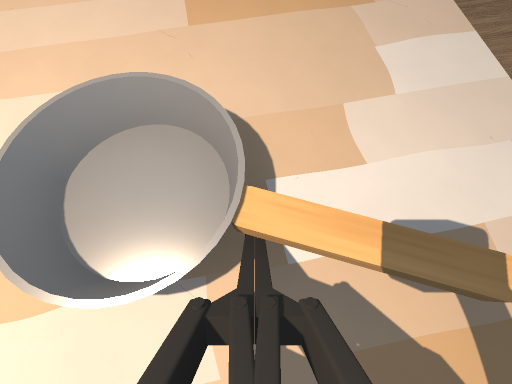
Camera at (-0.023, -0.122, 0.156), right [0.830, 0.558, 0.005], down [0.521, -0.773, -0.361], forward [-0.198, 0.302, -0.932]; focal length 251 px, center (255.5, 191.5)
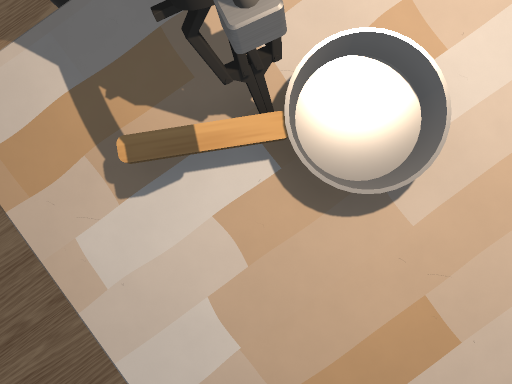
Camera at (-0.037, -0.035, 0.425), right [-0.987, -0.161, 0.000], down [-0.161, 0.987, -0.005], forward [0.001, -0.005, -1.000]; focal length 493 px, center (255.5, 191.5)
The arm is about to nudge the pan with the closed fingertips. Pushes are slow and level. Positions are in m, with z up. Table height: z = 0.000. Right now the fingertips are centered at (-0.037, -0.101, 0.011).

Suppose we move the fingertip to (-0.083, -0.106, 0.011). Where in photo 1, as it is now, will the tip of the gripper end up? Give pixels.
(187, 206)

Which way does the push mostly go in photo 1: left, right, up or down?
left

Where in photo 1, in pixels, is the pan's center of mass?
(157, 192)

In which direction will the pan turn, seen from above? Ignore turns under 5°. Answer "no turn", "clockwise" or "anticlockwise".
no turn

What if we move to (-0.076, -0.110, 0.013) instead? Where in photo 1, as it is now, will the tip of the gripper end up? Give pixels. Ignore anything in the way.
(191, 215)

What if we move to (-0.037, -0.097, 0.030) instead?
(259, 229)
